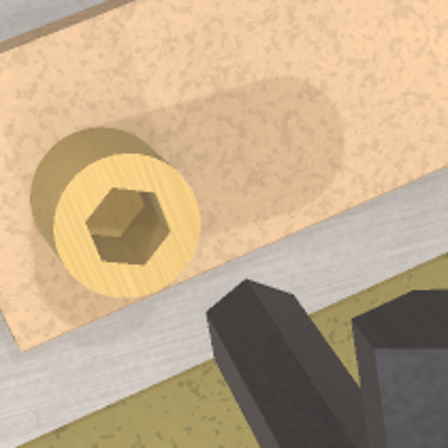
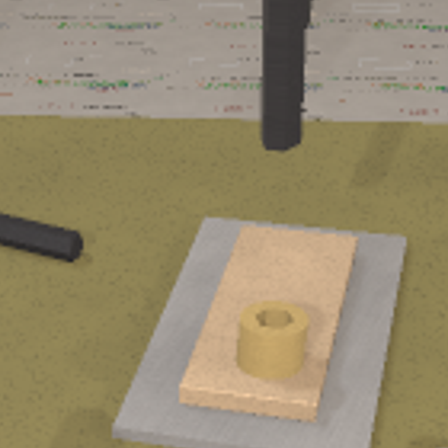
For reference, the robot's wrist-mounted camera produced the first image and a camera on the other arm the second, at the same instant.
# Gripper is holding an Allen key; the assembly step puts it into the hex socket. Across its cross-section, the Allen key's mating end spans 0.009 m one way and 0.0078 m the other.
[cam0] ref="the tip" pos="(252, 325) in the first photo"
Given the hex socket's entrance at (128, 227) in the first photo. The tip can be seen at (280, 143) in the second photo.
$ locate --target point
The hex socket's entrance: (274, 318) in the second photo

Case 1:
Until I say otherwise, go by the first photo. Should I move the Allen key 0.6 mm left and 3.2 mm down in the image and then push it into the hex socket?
Not yet. Swing the Allen key's back end 7° right, pivoting on its tip. Roll it 11° counterclockwise, as seen from its back end. Then make that move, and slide it straight in.
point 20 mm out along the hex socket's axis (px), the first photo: (180, 284)
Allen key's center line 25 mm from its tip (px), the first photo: (318, 432)
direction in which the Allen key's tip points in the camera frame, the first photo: [-0.33, -0.43, 0.84]
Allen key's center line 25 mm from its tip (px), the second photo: (284, 27)
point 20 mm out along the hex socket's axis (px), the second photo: (283, 239)
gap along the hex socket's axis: 41.5 mm
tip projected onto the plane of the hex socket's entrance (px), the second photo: (262, 313)
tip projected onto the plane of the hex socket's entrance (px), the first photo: (130, 197)

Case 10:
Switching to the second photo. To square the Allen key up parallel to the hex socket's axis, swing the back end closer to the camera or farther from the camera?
farther
